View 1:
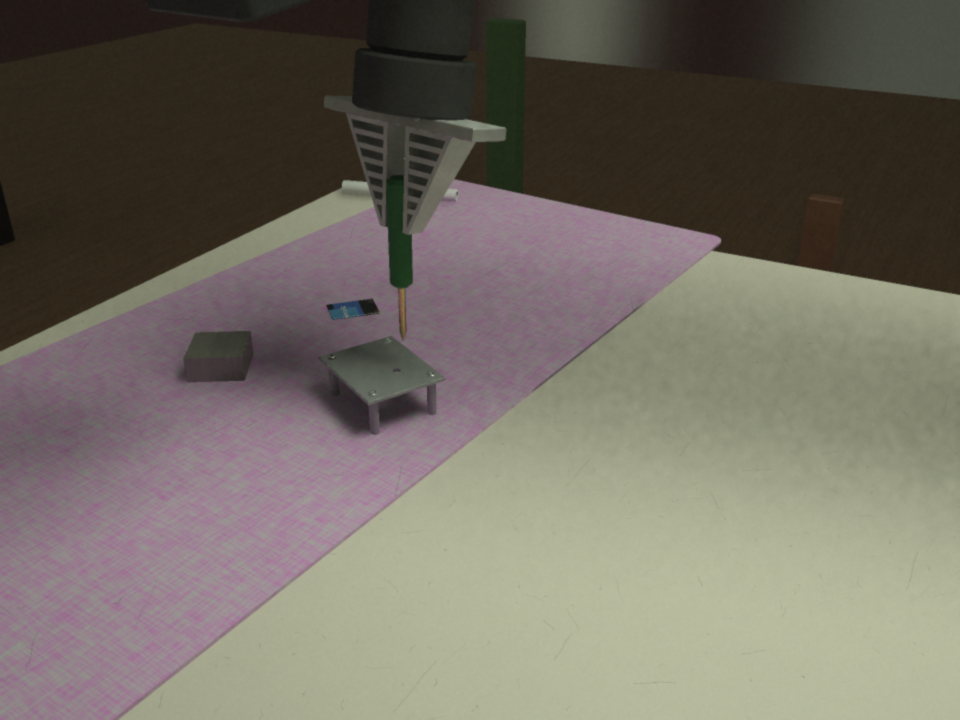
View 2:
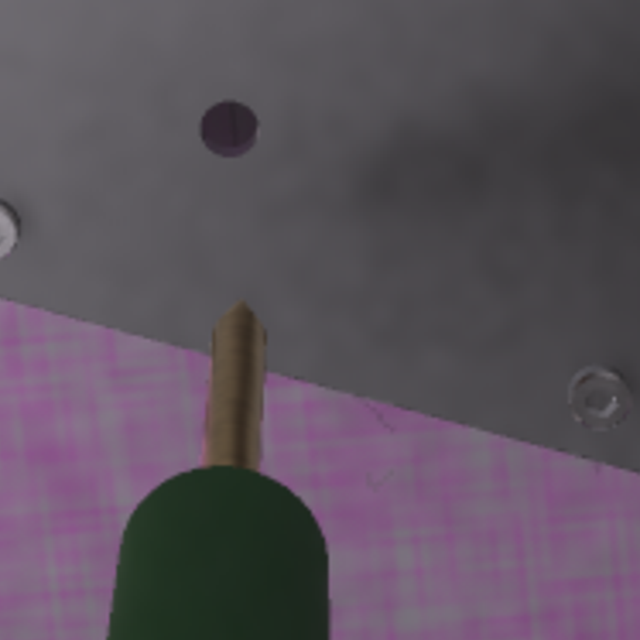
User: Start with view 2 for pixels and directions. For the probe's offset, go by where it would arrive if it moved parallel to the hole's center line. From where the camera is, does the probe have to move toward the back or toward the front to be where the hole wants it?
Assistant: front

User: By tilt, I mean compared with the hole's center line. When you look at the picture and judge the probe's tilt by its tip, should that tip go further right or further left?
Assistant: The tip should go further left.

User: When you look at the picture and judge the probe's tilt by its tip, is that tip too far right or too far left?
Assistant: The tip is too far right.

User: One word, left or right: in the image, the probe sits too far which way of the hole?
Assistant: right

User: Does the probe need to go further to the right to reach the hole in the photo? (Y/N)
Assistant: N

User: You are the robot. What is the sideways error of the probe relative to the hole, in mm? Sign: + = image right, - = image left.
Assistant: +0.8 mm
